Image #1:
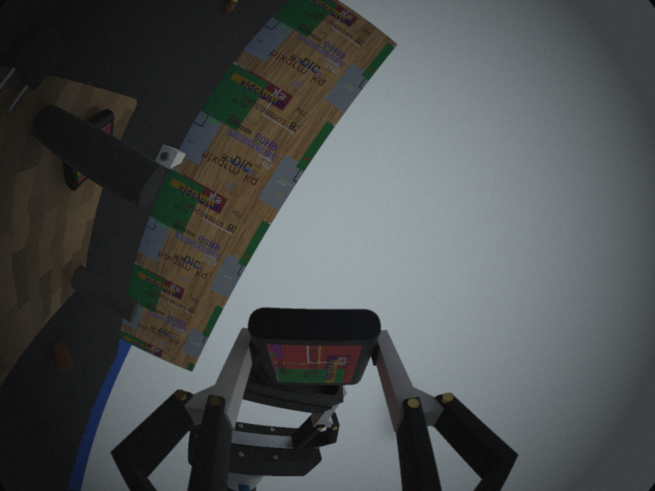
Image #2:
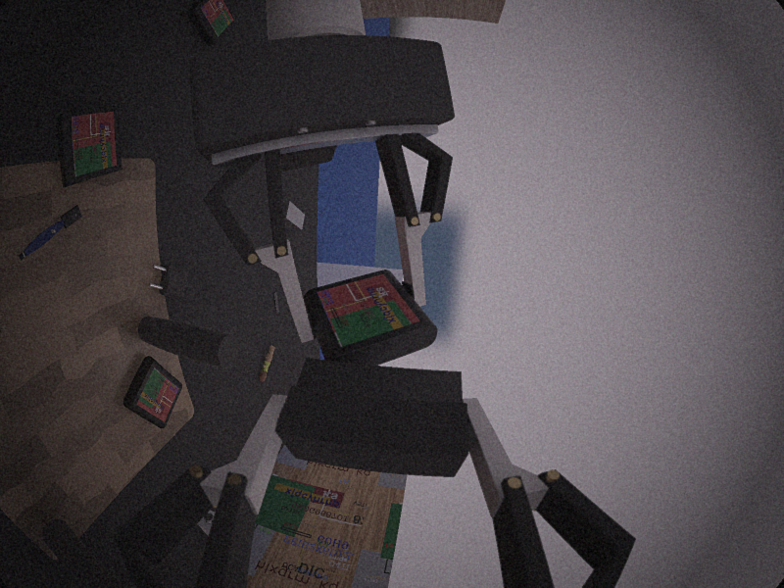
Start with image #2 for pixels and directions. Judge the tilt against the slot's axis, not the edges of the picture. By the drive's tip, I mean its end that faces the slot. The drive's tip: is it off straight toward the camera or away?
Toward, by 5°.

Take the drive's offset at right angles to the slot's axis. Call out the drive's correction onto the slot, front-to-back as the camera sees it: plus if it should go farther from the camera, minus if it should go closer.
+2.9 mm

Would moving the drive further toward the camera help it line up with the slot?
No

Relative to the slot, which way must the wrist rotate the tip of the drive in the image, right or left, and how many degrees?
Left, 31 degrees

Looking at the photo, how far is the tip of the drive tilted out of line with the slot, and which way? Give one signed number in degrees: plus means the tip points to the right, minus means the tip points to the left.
31°
